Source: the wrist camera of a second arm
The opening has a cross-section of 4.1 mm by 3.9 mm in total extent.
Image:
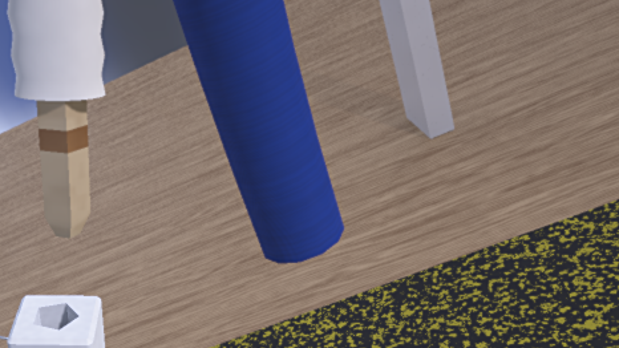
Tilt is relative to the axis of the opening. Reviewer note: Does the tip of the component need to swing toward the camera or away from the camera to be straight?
The tip needs to swing 6° away from the camera.

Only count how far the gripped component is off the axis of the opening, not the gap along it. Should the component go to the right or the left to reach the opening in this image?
The left

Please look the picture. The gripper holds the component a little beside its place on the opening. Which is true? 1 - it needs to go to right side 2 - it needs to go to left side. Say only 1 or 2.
2

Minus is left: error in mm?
1.8 mm

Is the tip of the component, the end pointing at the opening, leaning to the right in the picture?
No

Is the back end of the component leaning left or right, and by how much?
Right, 3°

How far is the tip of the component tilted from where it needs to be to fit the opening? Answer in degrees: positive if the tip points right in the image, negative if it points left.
-3°
